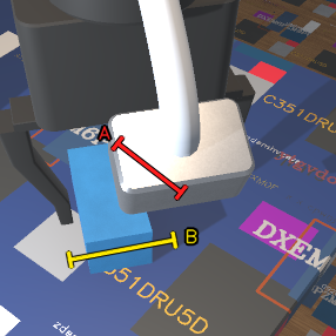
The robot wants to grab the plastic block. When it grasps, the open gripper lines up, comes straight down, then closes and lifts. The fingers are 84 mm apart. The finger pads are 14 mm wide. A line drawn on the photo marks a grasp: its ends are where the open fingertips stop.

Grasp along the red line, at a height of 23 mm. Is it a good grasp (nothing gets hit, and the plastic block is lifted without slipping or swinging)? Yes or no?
No
